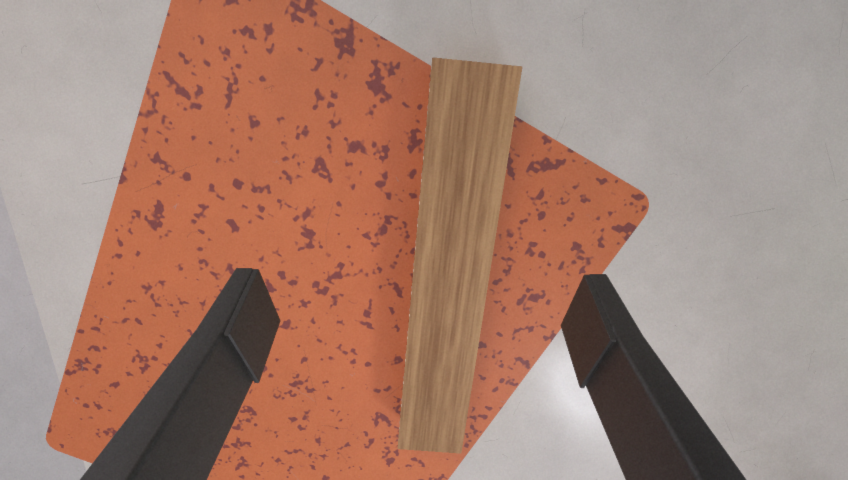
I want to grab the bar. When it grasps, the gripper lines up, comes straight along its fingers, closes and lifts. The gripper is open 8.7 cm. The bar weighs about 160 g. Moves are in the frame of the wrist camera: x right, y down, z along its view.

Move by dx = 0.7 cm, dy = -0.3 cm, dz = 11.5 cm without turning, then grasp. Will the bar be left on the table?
No.

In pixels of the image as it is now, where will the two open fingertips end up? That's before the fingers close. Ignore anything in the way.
(362, 261) and (507, 264)

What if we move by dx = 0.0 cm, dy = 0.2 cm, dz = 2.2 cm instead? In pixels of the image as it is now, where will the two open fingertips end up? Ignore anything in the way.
(296, 293) and (546, 297)

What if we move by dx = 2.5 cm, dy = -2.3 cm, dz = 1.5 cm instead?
(364, 220) and (627, 225)
